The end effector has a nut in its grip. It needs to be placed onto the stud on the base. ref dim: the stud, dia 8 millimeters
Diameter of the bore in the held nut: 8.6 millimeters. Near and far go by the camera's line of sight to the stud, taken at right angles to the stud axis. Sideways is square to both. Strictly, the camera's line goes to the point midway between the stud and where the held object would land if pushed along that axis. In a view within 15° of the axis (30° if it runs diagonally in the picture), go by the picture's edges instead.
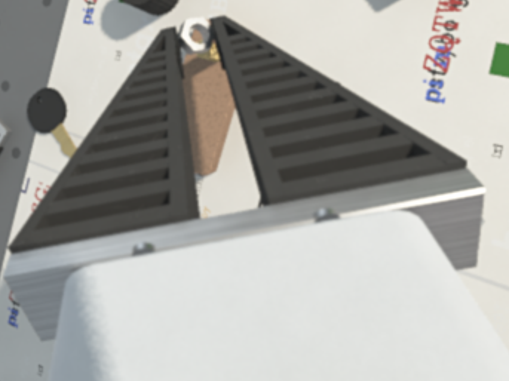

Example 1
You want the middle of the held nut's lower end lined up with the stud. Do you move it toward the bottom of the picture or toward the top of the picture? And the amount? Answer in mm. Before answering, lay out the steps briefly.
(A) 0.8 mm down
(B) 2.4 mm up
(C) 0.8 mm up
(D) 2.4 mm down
Leading end at (192, 38), stud at (202, 48)
Gap along the axis ≈ 17.3 mm
Pushed straight on, it lands at (206, 44)
Its miss has a component of 5.4 px toward the top of the picture
Scale that way ≈ 2.29 px/mm
Offset = 5.4 / 2.29 = 2.4 mm
=> D
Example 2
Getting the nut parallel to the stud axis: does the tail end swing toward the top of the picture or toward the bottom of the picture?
down
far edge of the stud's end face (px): (194, 45)
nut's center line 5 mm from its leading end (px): (197, 35)
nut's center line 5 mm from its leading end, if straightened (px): (188, 37)
